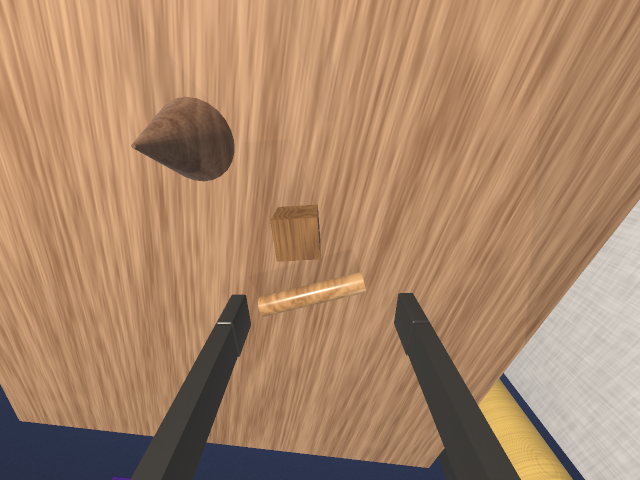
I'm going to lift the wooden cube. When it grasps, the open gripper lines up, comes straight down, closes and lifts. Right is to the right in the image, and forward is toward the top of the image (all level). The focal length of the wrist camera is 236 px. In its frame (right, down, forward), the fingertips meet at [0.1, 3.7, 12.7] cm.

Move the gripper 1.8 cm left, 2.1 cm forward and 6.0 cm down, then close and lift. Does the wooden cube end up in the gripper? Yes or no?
Yes

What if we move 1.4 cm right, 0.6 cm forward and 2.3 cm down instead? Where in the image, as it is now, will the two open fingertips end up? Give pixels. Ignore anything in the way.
[280, 277] and [408, 276]

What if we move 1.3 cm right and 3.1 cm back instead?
[276, 351] and [410, 350]
